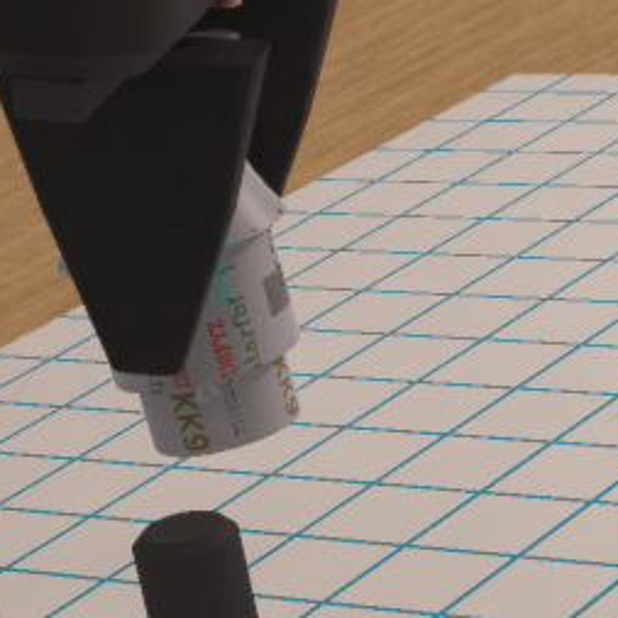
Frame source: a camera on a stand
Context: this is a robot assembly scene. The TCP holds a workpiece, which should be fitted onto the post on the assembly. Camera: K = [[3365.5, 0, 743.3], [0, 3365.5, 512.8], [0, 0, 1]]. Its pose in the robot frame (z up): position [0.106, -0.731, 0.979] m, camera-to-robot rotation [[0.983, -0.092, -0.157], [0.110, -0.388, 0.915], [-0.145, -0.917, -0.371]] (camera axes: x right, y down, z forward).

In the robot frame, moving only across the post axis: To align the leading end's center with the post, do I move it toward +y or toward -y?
+y
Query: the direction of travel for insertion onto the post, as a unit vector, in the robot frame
[0.00, 0.00, -1.00]
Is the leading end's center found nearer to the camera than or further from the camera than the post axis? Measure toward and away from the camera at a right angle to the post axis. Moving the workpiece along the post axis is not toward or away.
nearer
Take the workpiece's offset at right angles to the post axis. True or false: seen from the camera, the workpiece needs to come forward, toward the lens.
False
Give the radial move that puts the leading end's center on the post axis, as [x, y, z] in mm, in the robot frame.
[-14.3, 9.9, 0.0]
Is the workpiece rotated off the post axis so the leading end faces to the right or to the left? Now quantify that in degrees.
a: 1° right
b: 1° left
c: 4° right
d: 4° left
c
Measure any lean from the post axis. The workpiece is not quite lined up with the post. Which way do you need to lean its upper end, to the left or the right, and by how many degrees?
To the right, 4°
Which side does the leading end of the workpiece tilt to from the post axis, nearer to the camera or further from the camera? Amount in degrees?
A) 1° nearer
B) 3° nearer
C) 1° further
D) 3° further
B
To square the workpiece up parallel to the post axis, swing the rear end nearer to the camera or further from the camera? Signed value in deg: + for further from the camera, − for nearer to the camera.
-3
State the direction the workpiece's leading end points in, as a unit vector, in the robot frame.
[0.08, -0.03, -1.00]
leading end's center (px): (228, 429)
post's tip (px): (182, 526)
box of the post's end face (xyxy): [141, 510, 223, 543]
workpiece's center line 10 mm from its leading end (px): (211, 368)
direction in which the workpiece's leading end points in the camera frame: [0.22, 0.92, 0.33]
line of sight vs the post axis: 70°
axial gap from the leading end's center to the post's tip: 19 mm
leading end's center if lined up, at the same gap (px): (157, 414)
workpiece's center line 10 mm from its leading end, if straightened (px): (215, 368)
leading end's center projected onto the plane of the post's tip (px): (253, 543)
